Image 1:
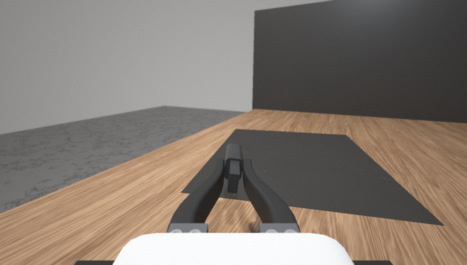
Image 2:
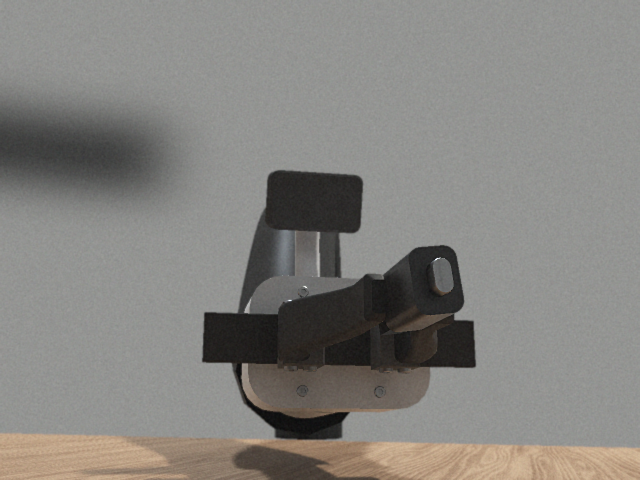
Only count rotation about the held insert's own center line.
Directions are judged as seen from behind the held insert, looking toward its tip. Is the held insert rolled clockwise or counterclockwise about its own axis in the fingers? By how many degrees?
clockwise, 7°
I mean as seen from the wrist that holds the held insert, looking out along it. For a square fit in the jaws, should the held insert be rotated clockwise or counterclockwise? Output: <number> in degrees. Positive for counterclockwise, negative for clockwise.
7
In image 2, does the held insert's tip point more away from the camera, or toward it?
toward
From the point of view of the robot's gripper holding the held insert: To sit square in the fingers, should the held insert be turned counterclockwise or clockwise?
counterclockwise
